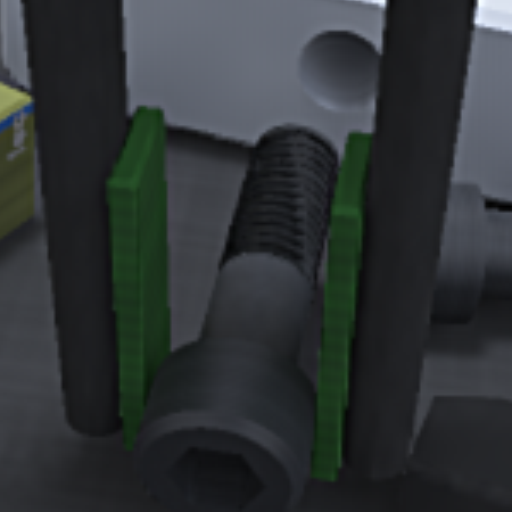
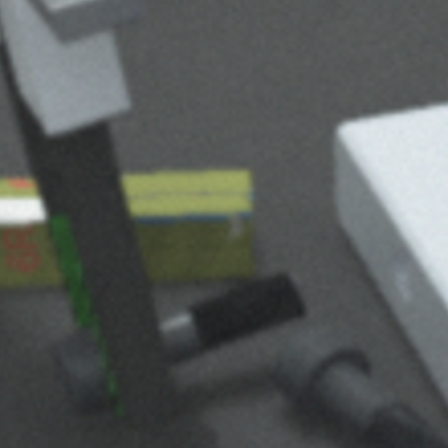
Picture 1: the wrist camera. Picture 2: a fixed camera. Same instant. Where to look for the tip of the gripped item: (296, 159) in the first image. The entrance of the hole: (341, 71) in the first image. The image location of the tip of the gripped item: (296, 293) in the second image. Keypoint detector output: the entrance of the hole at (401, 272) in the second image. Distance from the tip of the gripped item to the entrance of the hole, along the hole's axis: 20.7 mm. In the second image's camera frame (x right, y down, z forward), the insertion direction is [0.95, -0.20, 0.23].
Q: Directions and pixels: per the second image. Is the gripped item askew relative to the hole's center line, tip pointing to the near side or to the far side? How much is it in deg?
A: 1° to the far side
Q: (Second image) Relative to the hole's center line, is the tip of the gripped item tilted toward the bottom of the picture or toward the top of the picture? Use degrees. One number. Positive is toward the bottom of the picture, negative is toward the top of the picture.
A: -9
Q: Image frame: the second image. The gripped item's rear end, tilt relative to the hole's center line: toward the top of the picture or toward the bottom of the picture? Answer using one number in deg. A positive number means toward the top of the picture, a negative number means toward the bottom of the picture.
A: -9
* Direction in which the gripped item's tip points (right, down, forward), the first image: [0.20, -0.72, 0.66]
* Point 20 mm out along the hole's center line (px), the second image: (299, 292)
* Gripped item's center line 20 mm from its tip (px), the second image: (196, 329)
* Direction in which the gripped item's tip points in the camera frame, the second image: [0.91, -0.34, 0.24]
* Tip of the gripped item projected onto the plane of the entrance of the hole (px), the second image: (401, 272)
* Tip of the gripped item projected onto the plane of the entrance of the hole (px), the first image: (339, 72)
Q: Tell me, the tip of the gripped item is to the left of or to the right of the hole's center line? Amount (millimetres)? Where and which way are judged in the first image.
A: 0 mm
